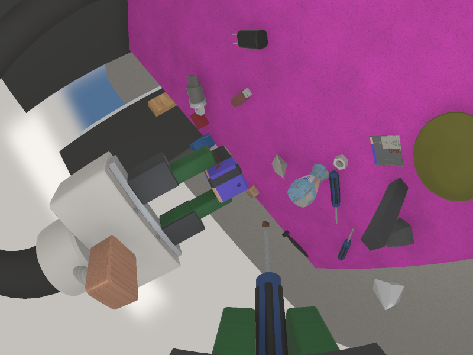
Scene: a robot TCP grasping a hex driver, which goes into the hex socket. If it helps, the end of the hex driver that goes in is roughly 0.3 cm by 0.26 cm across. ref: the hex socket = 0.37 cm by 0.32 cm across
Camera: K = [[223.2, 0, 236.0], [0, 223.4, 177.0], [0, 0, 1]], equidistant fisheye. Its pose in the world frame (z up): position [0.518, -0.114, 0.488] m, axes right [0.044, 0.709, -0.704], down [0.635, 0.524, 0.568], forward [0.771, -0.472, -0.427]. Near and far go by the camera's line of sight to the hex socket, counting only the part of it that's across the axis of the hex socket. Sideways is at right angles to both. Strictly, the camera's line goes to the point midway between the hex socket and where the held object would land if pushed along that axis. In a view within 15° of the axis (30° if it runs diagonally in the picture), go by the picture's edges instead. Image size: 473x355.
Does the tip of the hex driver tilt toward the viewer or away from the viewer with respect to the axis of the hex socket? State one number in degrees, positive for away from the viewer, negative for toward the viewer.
+16
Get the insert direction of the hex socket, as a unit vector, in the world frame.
[0.31, -0.86, -0.40]
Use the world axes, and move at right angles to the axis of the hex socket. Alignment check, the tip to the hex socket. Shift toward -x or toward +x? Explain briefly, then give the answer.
Move to the right ≈ 1.2 mm, along [-0.29, 0.32, -0.90]
Move away from the viewer ≈ -7.0 mm, along [0.91, 0.39, -0.15]
x: 1.2 × -0.29 + -7.0 × 0.91 = -6.7 mm
Answer: -x
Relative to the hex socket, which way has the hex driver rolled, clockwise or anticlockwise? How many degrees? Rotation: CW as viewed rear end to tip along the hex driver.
Unclear from this view: probably between 60° clockwise and 17° anticlockwise. A closer look or another angle would help.
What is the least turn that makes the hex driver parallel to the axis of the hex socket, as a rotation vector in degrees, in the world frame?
[-20, -2, -12]
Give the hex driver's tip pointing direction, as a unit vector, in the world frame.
[0.44, -0.60, -0.67]
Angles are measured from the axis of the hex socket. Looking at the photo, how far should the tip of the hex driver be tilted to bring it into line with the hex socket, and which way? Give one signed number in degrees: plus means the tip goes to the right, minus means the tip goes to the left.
-17°
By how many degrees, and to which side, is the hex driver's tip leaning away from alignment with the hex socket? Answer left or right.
17 degrees, right
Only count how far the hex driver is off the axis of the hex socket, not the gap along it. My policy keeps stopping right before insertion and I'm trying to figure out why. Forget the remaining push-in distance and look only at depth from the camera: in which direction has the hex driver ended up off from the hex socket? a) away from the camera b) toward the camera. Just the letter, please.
a
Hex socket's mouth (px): [238, 185]
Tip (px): [265, 230]
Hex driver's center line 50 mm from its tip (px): [269, 292]
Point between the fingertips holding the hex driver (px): [269, 321]
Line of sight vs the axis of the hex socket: 37°
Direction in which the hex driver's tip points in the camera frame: [0.07, -0.41, 0.91]
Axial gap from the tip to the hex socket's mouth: 48.3 mm
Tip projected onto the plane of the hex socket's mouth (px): [241, 191]
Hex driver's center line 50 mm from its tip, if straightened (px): [303, 291]
